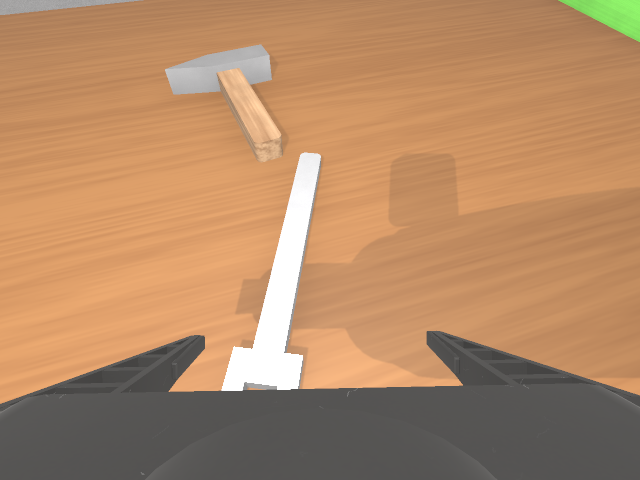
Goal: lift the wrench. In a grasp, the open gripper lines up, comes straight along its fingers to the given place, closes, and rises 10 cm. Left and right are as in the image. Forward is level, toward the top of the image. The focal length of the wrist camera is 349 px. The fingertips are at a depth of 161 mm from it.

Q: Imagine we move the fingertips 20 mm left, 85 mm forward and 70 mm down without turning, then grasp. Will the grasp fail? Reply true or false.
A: false
